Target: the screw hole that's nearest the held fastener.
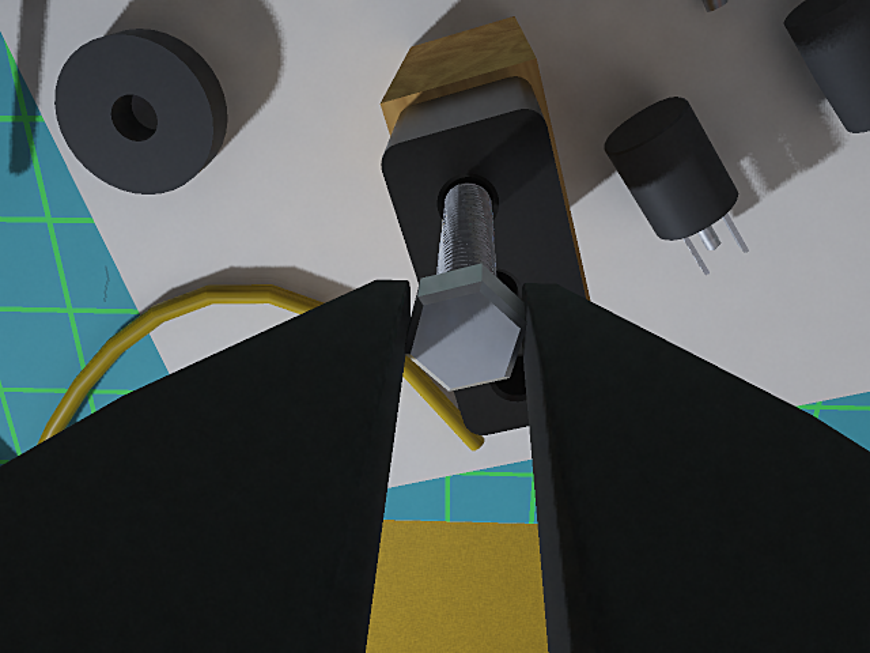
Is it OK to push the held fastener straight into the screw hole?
Yes. It's lined up and straight, so push it straight in.
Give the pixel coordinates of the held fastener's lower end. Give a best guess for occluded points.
(468, 205)
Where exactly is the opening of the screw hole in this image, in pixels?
(468, 203)
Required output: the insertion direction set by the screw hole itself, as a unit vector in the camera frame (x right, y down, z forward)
[0.03, -0.44, 0.90]
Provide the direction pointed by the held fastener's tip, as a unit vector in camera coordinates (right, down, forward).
[0.04, -0.45, 0.89]
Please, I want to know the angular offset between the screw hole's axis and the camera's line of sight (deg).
18
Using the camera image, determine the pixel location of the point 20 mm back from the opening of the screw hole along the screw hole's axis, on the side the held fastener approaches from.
(467, 247)
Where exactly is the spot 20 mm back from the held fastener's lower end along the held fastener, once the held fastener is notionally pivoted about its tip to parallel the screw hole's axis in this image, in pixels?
(467, 249)
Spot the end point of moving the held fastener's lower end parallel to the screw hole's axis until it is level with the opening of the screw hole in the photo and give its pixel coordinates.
(468, 202)
